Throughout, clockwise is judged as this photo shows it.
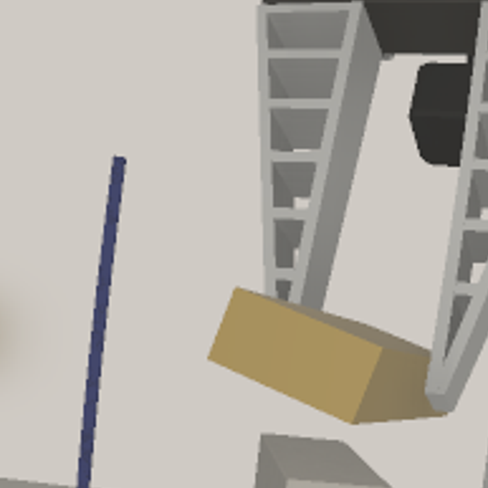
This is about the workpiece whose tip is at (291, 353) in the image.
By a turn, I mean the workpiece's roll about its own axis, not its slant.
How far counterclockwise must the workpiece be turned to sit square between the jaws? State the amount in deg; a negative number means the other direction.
16
